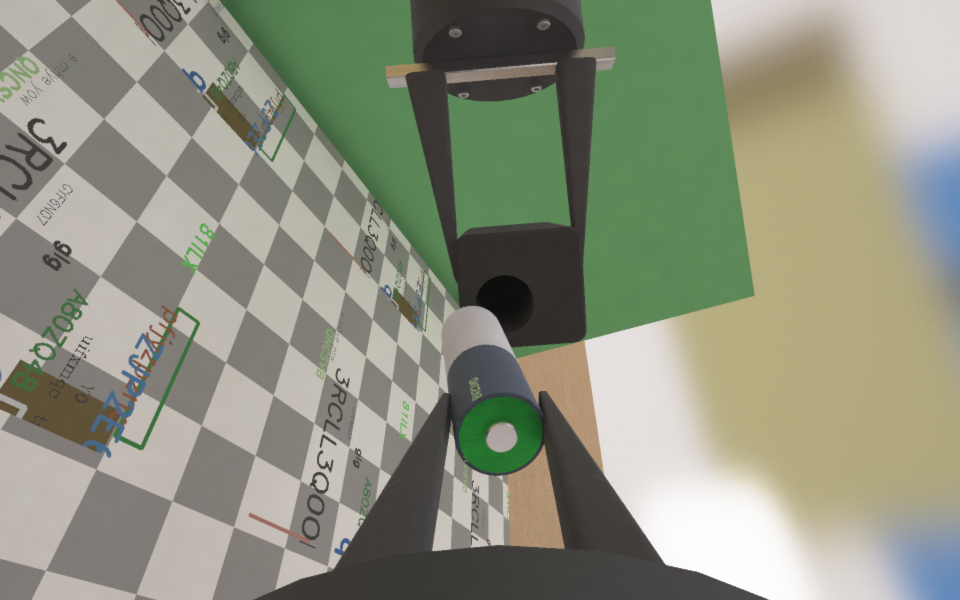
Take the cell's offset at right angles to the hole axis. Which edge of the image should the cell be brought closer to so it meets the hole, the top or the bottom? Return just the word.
top
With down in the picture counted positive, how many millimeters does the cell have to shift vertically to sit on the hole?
-8.7 mm
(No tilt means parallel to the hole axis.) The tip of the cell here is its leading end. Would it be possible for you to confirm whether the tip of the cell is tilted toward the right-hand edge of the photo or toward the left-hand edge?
It is tilted toward the left-hand edge.
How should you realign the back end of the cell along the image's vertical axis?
Tilt it up
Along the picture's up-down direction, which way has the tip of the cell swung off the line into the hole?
Upward
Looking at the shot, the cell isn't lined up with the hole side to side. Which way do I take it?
Right
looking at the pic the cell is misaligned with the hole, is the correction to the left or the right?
to the right
